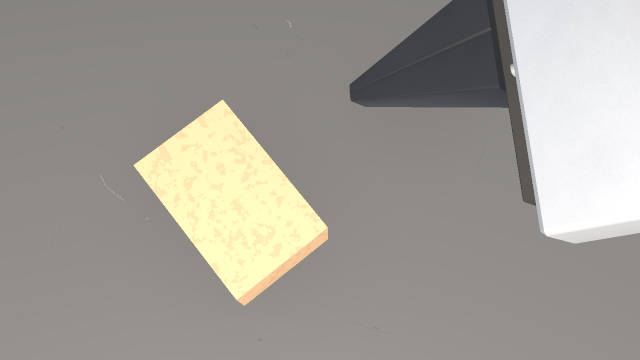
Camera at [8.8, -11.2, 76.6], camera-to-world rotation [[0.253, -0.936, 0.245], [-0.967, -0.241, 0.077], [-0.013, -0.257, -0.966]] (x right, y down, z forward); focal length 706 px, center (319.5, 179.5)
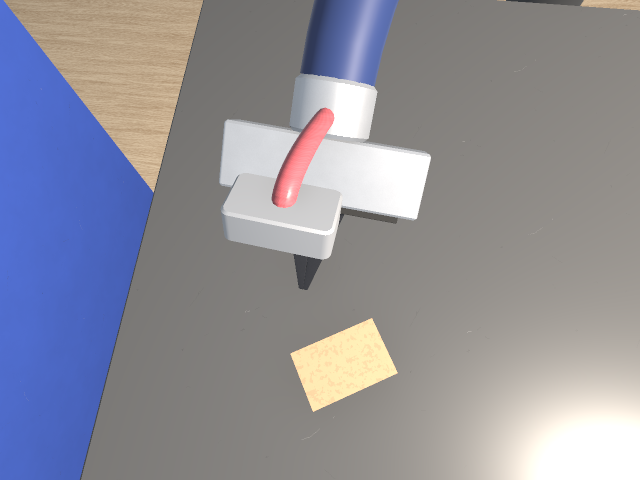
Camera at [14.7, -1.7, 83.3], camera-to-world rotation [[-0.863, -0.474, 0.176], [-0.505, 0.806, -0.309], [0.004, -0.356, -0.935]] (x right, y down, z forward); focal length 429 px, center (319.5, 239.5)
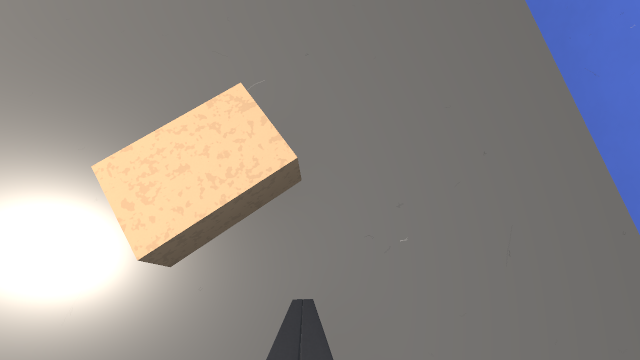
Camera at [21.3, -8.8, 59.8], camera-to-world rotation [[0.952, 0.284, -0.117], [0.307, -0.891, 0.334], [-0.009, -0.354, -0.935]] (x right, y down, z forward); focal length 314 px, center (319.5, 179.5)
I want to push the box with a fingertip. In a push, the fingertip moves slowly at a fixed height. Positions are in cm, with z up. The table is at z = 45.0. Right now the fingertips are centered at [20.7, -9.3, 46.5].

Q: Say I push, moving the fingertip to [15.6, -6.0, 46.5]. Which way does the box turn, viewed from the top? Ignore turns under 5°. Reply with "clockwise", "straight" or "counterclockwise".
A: straight

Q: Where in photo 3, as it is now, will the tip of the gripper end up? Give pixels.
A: [220, 193]
